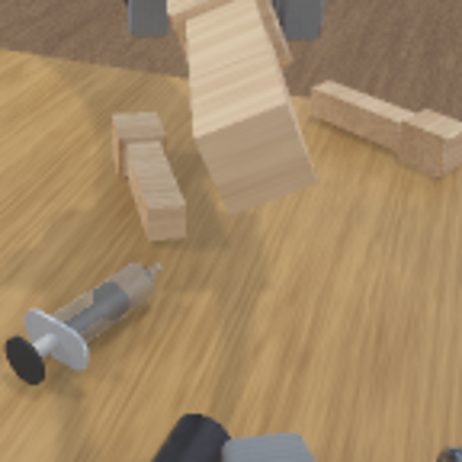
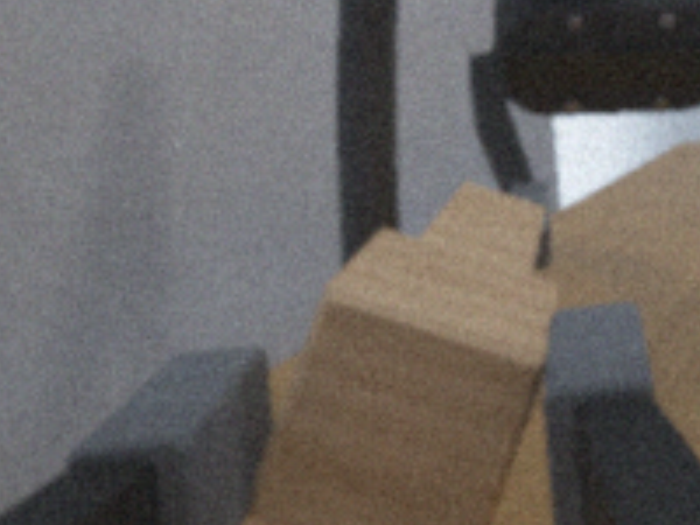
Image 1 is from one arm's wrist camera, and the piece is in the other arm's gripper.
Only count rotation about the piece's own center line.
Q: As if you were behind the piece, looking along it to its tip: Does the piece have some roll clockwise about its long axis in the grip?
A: Yes
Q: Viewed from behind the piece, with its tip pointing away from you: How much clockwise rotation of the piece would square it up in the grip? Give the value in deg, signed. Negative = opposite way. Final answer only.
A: -24.5
